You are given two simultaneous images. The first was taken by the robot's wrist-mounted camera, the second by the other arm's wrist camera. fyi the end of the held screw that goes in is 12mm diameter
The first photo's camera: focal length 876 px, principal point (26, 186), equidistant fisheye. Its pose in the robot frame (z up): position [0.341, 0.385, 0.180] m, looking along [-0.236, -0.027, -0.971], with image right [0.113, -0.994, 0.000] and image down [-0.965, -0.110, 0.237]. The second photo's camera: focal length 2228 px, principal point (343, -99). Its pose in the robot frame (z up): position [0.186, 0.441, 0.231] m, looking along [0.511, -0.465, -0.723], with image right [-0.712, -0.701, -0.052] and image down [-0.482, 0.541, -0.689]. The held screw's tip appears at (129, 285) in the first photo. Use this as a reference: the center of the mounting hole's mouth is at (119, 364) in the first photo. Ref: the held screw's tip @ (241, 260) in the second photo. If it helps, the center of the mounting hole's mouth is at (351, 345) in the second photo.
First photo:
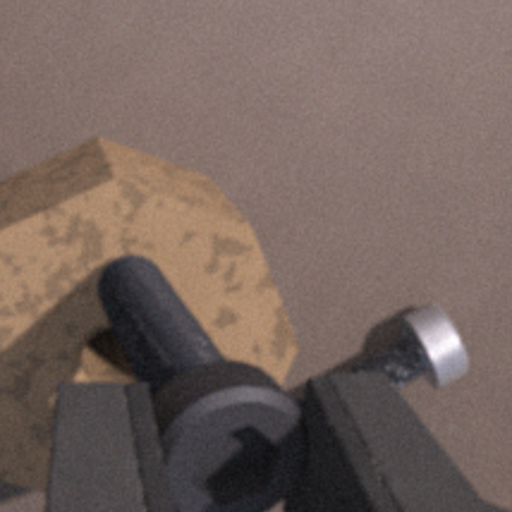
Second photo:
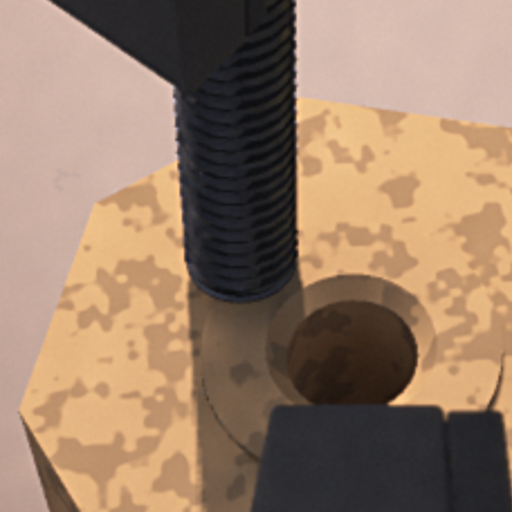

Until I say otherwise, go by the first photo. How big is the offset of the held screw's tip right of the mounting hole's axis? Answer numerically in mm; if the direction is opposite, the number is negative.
5.2
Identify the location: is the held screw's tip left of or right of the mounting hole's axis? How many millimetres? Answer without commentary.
5.2 mm right
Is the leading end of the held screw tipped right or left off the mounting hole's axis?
Left
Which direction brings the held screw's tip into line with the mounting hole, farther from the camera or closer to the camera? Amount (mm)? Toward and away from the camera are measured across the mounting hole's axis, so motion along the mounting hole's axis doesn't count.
14.2 mm farther
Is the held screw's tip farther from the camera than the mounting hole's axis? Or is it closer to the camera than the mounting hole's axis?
Closer
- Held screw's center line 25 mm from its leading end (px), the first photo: (164, 344)
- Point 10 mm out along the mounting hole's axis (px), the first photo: (125, 389)
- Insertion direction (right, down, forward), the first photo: [0.00, -0.24, 0.97]
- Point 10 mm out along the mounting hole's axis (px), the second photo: (345, 289)
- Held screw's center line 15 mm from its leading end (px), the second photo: (237, 164)
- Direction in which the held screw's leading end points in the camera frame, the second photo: [0.00, 0.74, 0.67]
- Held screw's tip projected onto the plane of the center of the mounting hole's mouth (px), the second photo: (242, 264)
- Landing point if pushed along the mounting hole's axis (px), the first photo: (129, 284)
